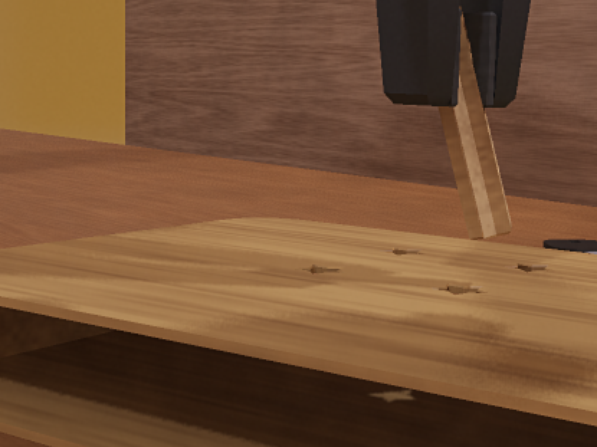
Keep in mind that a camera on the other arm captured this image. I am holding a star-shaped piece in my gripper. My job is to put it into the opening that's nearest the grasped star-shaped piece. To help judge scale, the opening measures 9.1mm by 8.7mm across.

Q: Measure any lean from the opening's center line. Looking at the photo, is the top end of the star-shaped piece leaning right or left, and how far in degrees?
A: Left, 16°
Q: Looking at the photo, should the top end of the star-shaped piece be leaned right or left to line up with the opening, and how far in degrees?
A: Right, 16°
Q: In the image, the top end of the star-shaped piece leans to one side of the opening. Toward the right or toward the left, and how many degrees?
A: Toward the left, 16°
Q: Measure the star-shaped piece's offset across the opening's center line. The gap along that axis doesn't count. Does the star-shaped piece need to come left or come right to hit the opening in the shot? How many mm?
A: Left, 5.2 mm
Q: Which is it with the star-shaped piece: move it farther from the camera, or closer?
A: Move it closer to the camera, 2.6 mm.
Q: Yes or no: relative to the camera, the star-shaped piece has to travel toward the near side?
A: Yes
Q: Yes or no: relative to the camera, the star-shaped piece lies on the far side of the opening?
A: Yes
